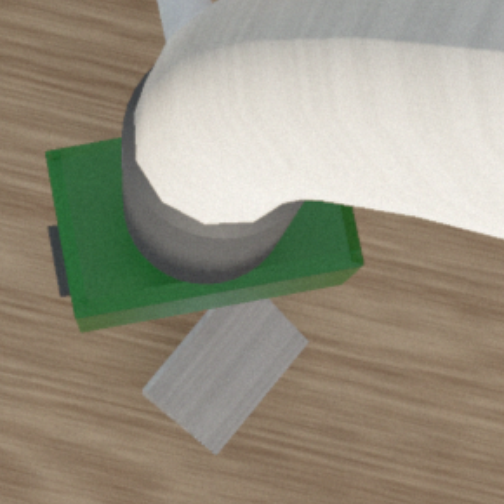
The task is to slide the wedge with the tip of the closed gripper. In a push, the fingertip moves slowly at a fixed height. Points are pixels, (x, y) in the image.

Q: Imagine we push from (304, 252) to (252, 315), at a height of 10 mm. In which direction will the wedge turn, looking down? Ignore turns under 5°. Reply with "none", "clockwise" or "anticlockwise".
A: none
